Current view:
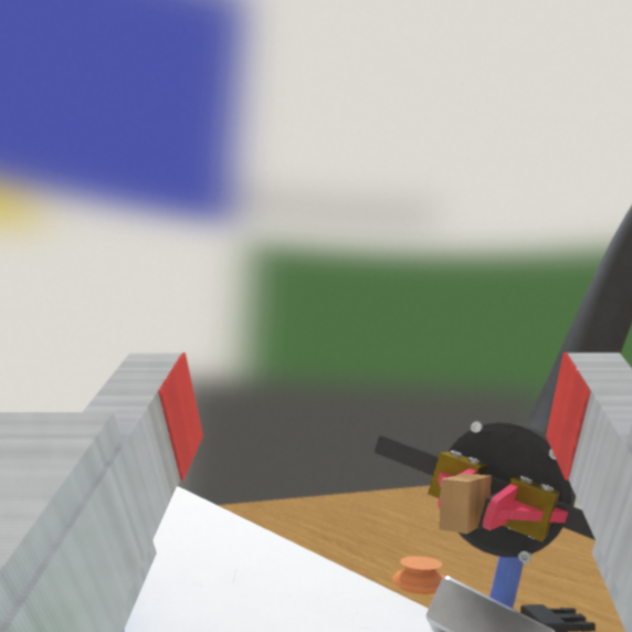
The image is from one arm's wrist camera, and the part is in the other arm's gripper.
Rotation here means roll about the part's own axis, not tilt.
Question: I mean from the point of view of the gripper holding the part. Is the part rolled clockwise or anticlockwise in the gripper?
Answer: Clockwise
